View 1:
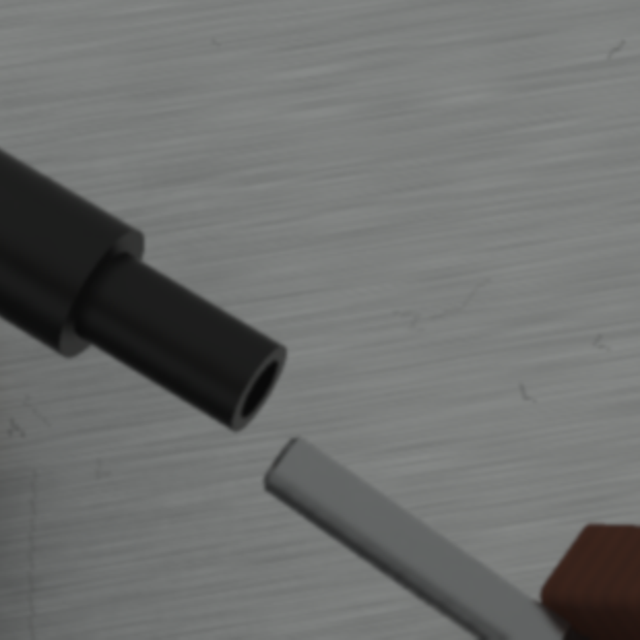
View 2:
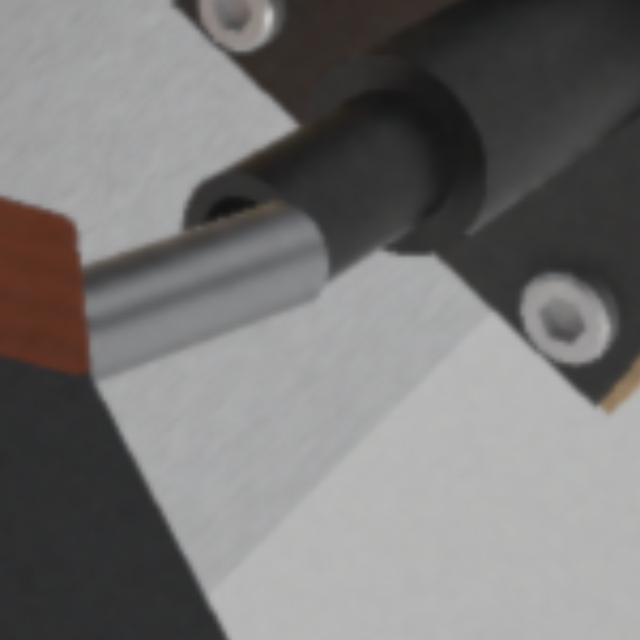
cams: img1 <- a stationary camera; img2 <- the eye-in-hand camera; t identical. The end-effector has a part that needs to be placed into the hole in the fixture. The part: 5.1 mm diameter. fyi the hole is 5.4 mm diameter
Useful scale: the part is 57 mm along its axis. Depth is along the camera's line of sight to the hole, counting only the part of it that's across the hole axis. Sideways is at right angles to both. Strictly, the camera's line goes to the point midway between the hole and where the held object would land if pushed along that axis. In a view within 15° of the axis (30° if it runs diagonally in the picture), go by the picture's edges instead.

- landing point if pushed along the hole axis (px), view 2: (351, 215)
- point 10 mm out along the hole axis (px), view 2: (132, 313)
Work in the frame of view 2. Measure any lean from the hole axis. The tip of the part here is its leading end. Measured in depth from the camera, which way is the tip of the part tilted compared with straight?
Toward the camera
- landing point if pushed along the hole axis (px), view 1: (217, 422)
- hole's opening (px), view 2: (245, 245)
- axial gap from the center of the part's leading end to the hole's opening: 5.5 mm
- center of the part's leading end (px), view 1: (277, 459)
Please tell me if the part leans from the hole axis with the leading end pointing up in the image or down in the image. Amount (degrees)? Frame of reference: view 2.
8° down
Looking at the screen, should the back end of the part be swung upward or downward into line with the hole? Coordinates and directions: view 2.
downward
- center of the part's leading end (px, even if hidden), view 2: (292, 252)
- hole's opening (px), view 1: (259, 389)
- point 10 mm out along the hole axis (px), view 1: (366, 454)
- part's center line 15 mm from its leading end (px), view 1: (440, 573)
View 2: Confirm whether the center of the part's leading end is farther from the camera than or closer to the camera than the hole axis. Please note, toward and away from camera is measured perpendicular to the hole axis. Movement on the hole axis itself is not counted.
closer
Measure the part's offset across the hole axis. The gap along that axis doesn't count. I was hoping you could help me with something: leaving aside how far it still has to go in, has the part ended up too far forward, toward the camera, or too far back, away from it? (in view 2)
forward
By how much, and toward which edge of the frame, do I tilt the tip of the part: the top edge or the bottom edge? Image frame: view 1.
4° toward the bottom edge
